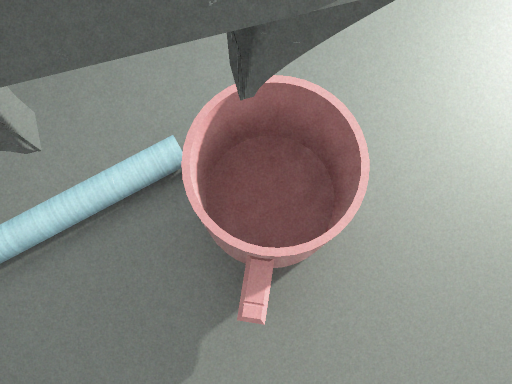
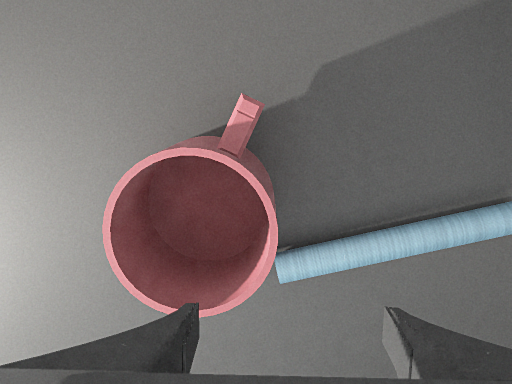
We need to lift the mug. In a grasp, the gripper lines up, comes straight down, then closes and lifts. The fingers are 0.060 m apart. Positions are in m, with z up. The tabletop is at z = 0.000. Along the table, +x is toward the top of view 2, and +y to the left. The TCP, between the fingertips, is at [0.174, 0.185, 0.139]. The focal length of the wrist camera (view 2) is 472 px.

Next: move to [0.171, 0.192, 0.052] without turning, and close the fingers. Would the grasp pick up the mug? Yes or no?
Yes
